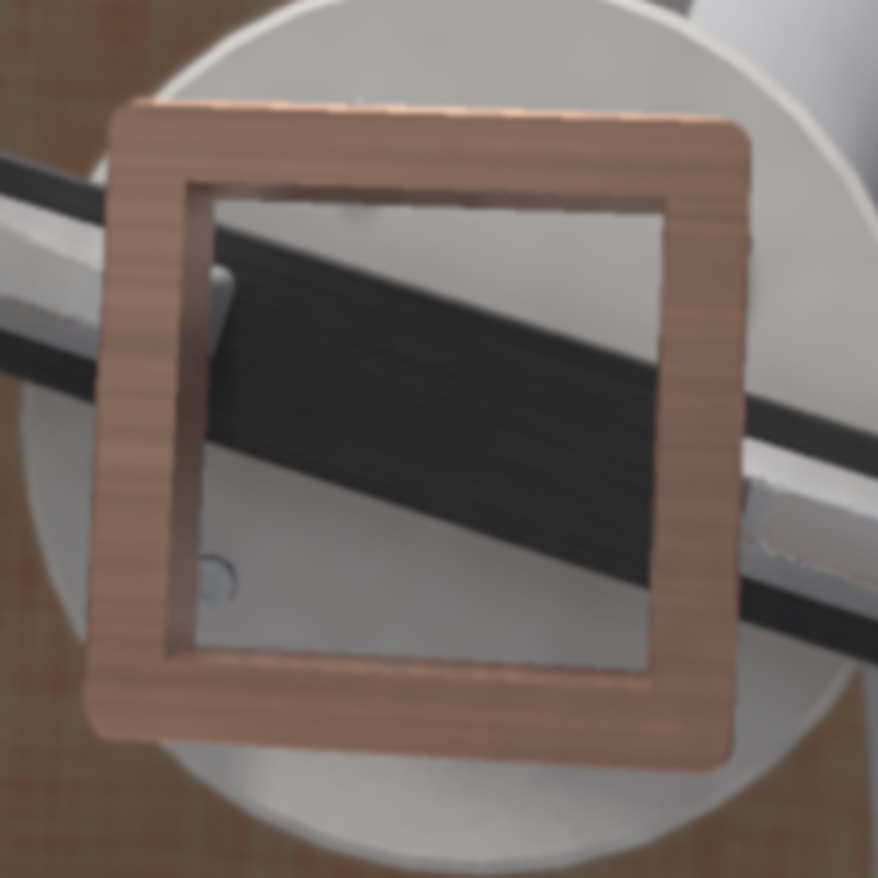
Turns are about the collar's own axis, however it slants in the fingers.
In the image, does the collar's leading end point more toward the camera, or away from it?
toward
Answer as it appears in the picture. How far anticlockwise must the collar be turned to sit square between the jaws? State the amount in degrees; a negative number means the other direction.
-16
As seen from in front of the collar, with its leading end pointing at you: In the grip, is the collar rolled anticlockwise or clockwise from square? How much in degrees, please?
16° anticlockwise
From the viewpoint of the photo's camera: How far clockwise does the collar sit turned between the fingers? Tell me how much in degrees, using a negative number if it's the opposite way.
-16
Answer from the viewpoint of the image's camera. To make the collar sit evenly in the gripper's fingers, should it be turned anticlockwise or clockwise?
clockwise
